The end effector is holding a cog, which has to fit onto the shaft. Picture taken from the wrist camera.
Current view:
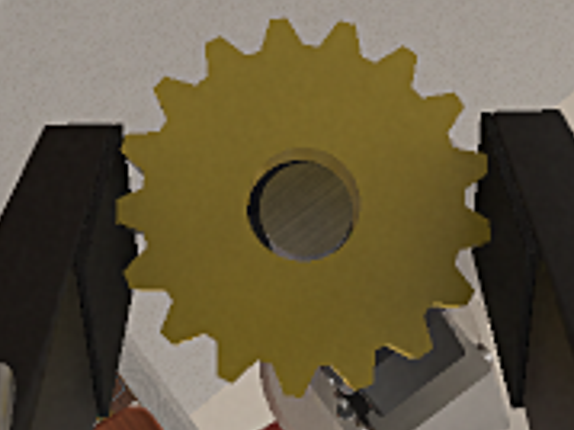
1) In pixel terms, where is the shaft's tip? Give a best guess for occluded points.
(306,209)
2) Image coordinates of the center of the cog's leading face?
(300,213)
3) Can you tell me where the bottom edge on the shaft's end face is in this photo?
(306,255)
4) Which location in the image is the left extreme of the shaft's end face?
(259,209)
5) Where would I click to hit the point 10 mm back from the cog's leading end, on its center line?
(303,204)
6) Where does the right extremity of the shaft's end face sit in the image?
(353,208)
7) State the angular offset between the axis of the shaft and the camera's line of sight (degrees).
6 degrees
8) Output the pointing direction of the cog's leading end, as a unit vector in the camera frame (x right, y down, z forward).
[-0.01, 0.10, 0.99]
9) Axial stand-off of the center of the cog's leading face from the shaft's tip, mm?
Can't tell exactly when looking along the axis: probably 10 to 27 mm. A side view would help.
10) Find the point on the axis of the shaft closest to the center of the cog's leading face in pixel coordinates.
(306,198)
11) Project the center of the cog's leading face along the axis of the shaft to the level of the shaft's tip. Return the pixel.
(300,222)
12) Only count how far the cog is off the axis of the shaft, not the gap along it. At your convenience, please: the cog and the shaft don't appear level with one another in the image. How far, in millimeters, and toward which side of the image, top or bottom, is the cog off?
Toward the bottom, 2 mm
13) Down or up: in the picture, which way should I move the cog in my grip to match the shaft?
up
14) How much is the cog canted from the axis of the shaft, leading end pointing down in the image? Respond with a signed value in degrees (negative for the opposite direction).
0
